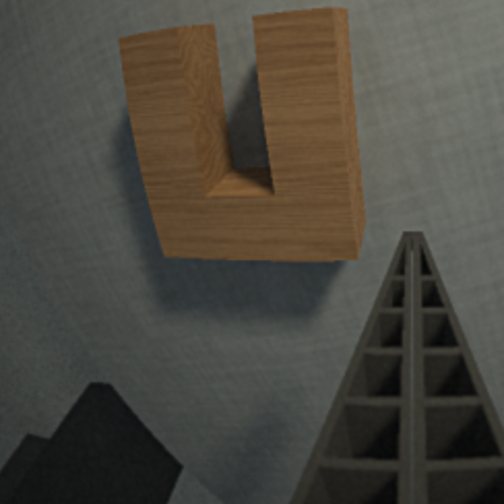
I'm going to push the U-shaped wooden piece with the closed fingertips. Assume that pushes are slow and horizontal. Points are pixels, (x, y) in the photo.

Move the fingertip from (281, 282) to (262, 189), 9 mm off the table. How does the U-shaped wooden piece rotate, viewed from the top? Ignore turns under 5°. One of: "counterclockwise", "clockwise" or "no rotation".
no rotation

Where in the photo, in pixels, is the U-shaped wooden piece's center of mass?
(247, 148)

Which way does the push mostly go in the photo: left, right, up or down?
up
